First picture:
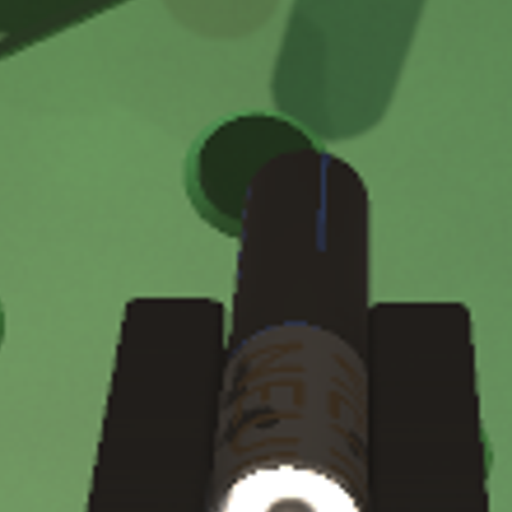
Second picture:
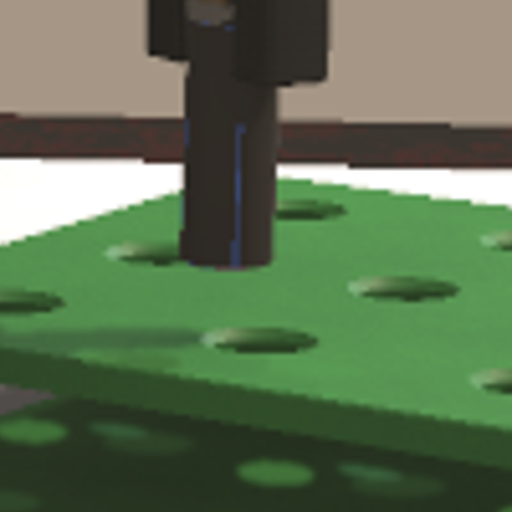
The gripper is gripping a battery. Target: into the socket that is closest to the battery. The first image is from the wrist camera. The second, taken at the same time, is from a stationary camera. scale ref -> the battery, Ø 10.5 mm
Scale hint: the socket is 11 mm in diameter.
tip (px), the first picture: [307, 203]
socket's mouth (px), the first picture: [258, 176]
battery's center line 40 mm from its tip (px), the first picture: [289, 491]
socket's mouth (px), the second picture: [260, 340]
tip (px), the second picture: [226, 261]
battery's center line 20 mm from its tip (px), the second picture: [232, 85]
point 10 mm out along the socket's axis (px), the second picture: [263, 253]
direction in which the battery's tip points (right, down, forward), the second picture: [0.00, 0.96, 0.29]
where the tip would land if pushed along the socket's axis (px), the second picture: [223, 334]
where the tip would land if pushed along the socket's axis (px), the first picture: [309, 157]
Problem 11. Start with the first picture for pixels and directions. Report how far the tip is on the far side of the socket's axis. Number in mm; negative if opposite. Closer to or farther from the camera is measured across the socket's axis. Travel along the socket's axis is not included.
-2.2
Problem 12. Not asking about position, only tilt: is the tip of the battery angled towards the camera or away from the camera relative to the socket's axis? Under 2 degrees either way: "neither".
neither
